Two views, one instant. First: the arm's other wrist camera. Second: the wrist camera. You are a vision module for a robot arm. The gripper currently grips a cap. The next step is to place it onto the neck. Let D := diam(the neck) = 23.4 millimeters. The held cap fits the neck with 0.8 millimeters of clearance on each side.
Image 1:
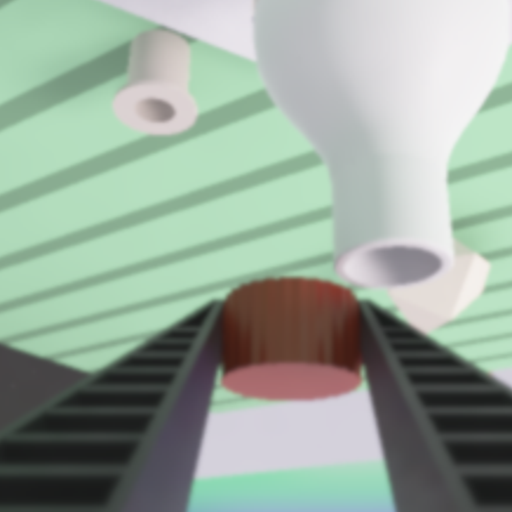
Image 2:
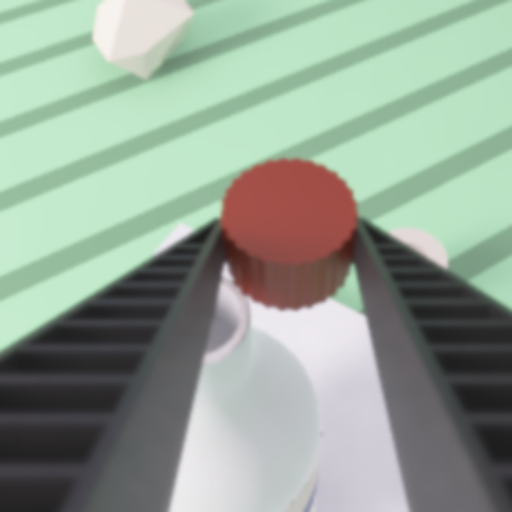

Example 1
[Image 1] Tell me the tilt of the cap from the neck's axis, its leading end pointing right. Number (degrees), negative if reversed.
0.0
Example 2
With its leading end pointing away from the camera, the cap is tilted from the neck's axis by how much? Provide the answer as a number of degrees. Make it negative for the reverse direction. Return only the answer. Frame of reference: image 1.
0.0
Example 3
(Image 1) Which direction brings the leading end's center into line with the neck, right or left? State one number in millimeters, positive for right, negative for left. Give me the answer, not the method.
21
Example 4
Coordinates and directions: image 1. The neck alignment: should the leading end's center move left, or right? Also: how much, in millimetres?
right, 21 mm
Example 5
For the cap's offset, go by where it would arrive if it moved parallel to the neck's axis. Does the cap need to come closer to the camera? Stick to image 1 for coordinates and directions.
Yes.
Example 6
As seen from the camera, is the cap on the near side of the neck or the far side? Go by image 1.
far
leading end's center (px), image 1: (291, 303)
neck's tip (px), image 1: (393, 267)
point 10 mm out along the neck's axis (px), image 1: (396, 315)
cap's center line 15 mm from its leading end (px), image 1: (291, 372)
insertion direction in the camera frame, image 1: [0.00, -0.91, 0.42]
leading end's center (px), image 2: (289, 256)
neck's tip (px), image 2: (196, 315)
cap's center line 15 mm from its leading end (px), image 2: (289, 215)
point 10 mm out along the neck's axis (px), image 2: (191, 290)
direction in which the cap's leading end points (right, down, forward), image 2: [0.00, 0.66, 0.75]
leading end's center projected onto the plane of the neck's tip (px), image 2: (289, 261)
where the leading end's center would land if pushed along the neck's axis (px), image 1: (291, 294)
